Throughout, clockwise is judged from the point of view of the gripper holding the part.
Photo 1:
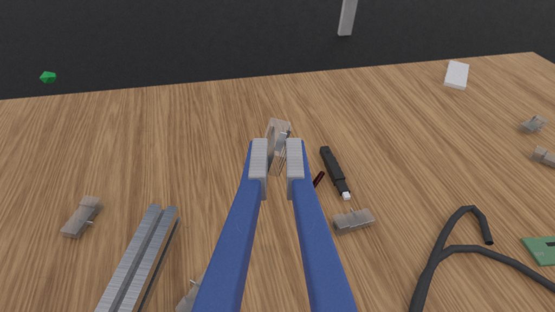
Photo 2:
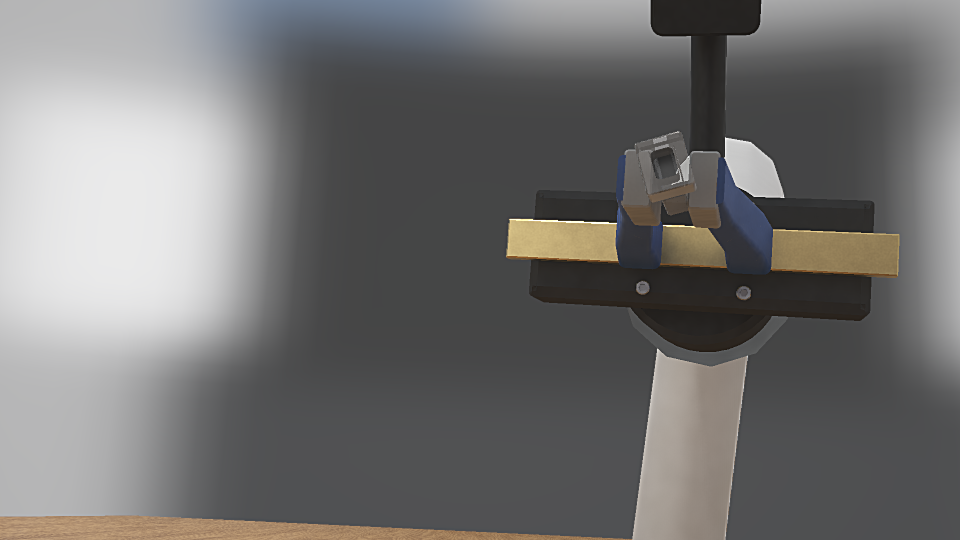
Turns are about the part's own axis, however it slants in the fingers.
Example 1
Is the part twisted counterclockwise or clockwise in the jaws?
clockwise
